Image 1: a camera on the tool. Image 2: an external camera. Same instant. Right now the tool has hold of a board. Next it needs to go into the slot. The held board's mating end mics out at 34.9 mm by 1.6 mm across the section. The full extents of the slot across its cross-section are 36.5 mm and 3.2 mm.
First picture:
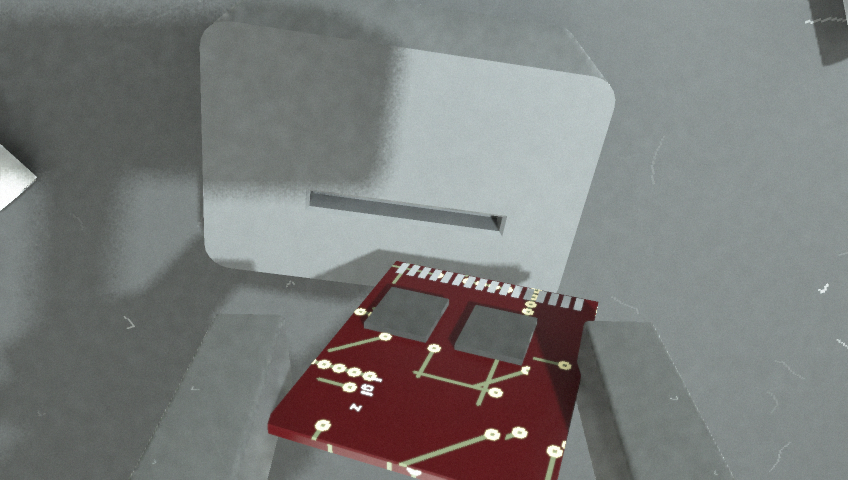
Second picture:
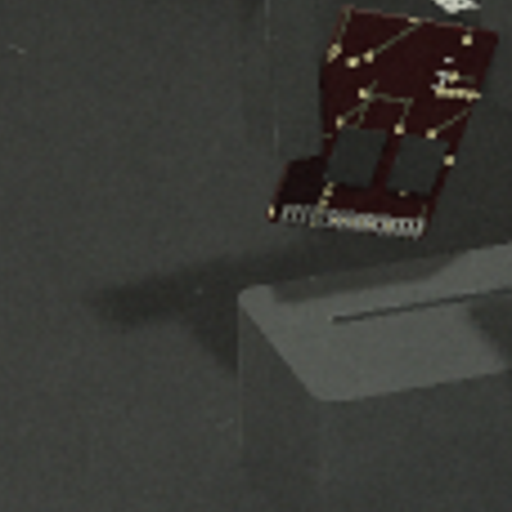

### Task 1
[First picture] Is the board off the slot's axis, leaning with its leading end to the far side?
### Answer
Yes
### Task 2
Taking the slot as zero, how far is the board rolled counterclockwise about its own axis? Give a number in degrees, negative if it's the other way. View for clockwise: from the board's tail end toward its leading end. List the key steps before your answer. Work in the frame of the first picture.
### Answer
Across its leading end, its midline runs from (396, 264) to (597, 305)
Matched to the slot, that would run from (397, 252) to (594, 316)
So it's rolled about 8° counterclockwise
So: 8
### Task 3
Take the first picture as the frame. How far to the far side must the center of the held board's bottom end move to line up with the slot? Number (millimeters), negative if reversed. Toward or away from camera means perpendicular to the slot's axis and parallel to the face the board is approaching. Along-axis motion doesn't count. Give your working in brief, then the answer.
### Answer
The first picture: leading end at (492, 283), slot at (406, 213)
The second picture: leading end at (345, 229), slot at (424, 302)
Let g be the gap along the axis, d the offset away from the first picture's camera, and s the offset to the right in the first picture
s ≈ 14.8 mm
In the first picture it looks 11.0 mm out along the axis: 0.48 g + 0.87 d - 0.11 s = 11.0
In the second picture it looks 13.6 mm out along the axis: 0.89 g + 0.38 d - 0.26 s = 13.6
Solving: g = 17.5 mm, d = 4.8 mm
So: -4.8
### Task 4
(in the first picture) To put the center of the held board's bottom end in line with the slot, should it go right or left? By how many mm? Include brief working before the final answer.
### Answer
Leading end at (492, 283), slot at (406, 213)
Gap along the axis ≈ 17.6 mm
Pushed straight in, it lands at (485, 231)
Its miss has a component of 78.1 px right
Scale that way ≈ 5.27 px/mm
Offset = 78.1 / 5.27 = 14.8 mm
So: 14.8 mm left
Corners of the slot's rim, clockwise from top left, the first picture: (309, 192), (502, 218), (499, 233), (308, 207)
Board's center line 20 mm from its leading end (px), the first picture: (457, 351)
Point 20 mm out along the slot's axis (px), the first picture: (402, 272)
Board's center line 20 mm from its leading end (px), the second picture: (380, 134)
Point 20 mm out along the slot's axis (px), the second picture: (425, 209)
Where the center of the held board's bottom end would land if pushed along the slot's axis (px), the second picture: (345, 312)
